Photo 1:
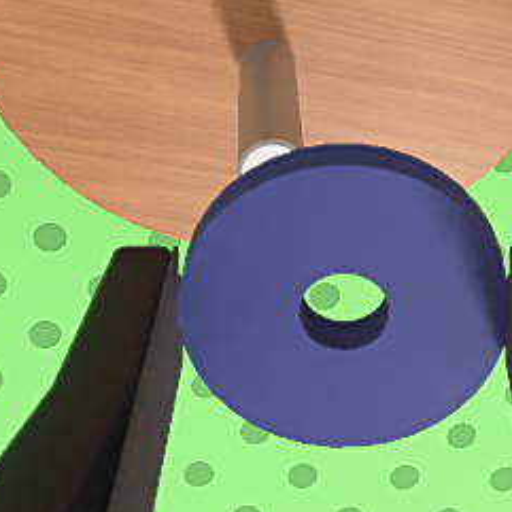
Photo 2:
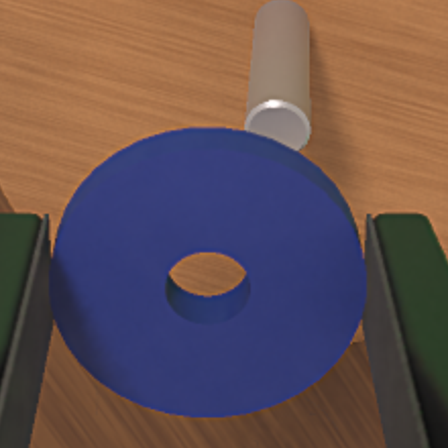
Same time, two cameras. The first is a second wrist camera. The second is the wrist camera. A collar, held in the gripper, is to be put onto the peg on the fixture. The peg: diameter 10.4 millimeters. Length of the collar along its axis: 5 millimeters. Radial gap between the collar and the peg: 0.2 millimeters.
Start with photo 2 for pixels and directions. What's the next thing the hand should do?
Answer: Swing the collar's tail end 5 degrees left, pivoting on its leading end. Shift the collar 8.3 mm right and 1.8 mm to the near side. Then guide it straight on.
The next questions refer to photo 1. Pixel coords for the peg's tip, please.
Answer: (271, 172)
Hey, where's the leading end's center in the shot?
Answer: (344, 283)
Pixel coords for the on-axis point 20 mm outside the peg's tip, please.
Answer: (275, 254)
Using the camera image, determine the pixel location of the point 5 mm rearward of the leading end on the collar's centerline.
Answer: (344, 311)
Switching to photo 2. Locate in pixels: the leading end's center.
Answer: (207, 261)
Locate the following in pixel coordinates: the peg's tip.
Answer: (277, 131)
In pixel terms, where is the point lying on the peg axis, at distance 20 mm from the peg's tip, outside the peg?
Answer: (273, 214)
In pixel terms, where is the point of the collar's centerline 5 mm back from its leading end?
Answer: (207, 287)
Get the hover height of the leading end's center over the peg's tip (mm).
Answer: 28.5 mm
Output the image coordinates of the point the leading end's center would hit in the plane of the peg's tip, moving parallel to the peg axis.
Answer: (223, 135)
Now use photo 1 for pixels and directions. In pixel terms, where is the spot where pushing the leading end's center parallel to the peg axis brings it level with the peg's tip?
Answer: (327, 162)
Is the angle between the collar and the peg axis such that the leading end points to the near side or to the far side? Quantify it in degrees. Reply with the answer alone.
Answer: Near side, 1 degree
